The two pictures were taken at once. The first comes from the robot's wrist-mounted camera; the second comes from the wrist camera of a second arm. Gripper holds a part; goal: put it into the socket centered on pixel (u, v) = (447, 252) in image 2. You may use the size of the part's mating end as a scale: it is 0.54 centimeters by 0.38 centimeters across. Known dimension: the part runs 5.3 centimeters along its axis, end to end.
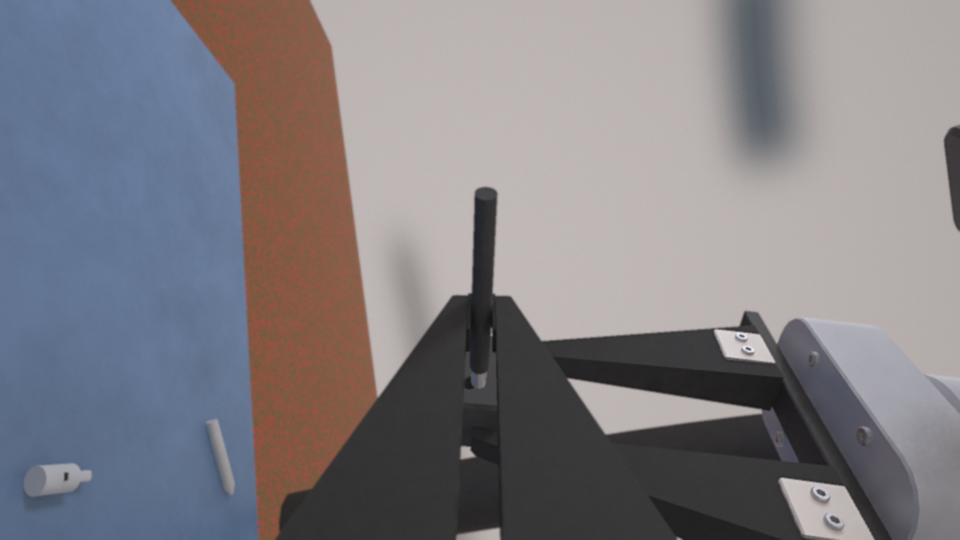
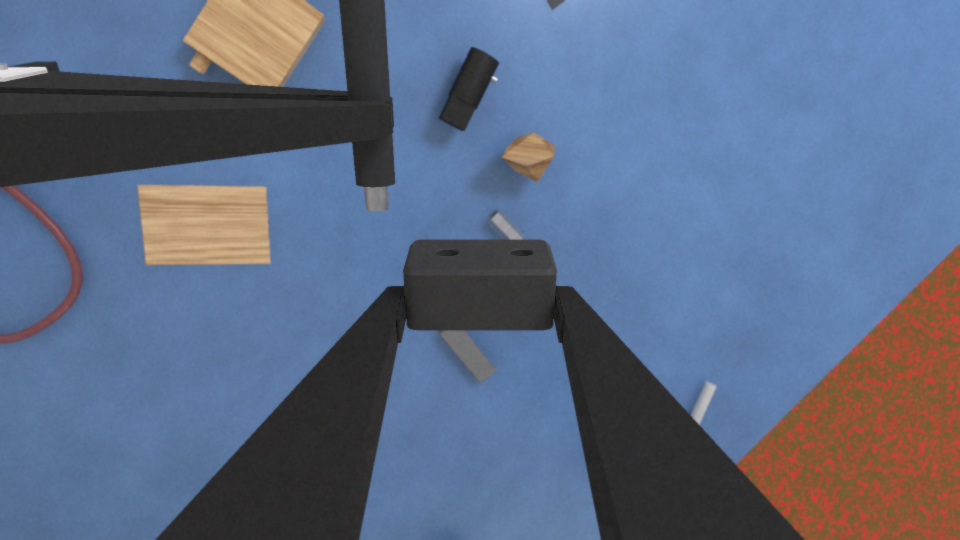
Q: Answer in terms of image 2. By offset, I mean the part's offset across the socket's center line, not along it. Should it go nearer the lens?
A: No
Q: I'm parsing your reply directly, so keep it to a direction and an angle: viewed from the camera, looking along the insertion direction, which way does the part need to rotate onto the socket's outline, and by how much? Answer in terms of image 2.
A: clockwise 7°
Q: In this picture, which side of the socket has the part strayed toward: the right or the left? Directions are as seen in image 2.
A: It has strayed toward the left.
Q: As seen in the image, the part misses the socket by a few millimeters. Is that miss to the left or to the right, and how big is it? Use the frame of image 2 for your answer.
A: To the left, 16.0 mm
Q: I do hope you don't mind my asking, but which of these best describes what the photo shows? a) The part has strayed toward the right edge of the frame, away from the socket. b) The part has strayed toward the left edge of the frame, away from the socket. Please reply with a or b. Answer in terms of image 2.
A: b
